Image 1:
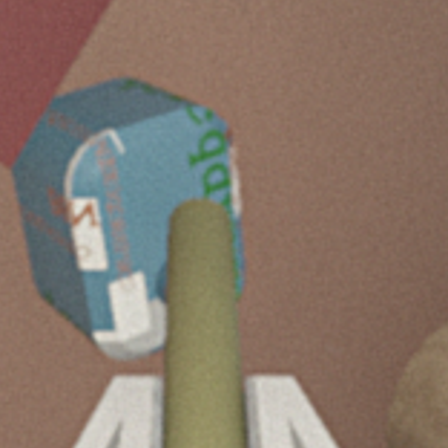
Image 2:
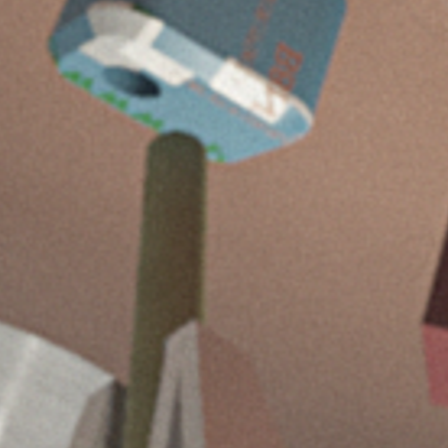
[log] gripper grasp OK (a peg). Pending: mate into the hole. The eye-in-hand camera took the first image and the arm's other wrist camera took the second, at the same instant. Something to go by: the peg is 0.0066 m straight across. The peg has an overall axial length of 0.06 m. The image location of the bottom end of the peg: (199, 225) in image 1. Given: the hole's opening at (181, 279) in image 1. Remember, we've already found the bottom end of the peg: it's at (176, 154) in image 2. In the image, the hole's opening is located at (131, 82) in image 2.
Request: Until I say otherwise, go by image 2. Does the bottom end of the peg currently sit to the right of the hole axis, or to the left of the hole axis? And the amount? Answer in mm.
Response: right, 7.1 mm

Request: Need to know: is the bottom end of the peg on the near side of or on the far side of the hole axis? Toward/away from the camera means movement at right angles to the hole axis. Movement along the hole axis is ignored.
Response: far side

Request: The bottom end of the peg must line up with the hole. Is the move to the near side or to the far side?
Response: near side

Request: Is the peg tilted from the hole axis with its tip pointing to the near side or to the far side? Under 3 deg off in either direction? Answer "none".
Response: far side

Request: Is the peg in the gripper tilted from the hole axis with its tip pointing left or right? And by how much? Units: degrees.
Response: left, 10 deg

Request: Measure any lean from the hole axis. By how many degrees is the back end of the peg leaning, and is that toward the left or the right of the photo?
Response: 10°, toward the right.
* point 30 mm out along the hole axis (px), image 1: (355, 398)
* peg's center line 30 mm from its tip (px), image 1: (203, 399)
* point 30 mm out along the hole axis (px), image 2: (28, 347)
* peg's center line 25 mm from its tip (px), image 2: (169, 325)
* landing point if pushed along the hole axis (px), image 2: (189, 119)
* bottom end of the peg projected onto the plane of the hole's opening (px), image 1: (177, 213)
